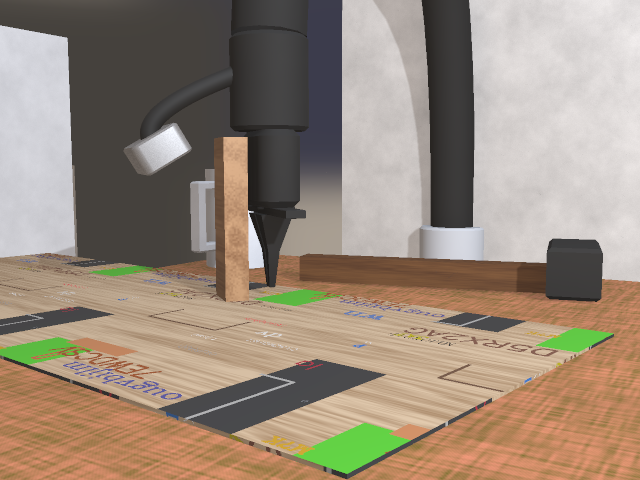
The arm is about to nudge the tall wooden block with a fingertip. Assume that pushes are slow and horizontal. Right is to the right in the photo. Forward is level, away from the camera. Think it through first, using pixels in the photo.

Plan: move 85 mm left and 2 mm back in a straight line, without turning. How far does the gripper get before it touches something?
Path of the gripper's tip: (270, 286) to (163, 287)
Height above the table: 7 mm to 7 mm
After 6 mm, the body of the gripper hits the tall wooden block at (236, 139).
Answer: About 6 mm
